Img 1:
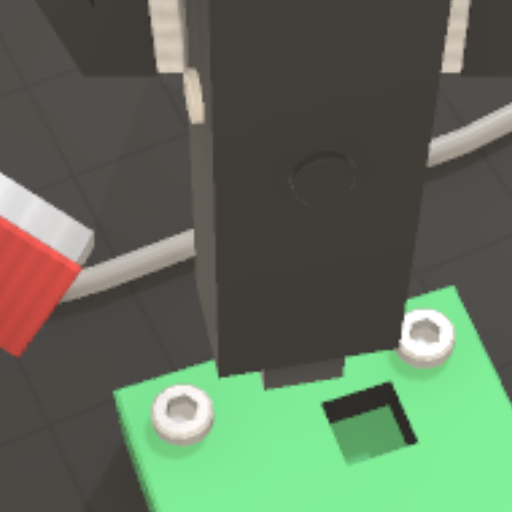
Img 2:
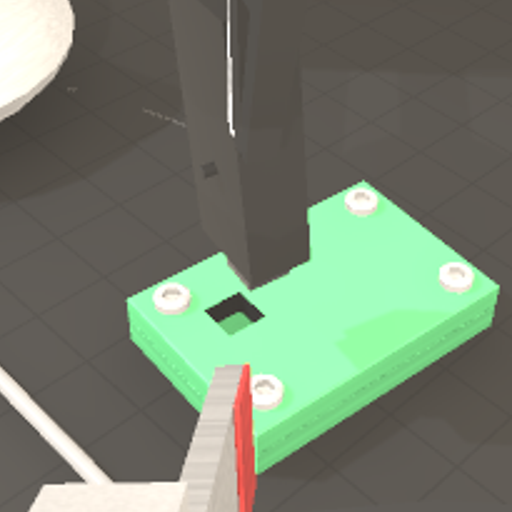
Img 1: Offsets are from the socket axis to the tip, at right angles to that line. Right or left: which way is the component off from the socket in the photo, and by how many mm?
Left, 7.0 mm

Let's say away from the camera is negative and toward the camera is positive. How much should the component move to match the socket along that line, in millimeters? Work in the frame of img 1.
-2.2 mm

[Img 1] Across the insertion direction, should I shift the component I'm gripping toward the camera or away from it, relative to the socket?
I should shift it away from the camera.

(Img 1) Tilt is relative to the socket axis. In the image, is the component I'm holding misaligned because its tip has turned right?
No

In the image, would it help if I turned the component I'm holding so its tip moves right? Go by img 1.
Yes

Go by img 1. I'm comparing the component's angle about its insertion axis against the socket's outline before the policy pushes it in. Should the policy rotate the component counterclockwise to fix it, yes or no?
Yes.

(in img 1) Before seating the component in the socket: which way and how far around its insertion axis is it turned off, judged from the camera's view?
clockwise 7°

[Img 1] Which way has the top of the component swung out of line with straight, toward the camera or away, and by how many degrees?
Away from the camera, 4°

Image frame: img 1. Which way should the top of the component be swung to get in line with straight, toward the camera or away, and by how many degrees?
Toward the camera, 4°

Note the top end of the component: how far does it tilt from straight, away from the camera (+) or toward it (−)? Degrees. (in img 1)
4°

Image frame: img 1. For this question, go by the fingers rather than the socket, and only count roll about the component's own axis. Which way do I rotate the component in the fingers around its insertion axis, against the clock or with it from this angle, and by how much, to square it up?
With the clock, 13°
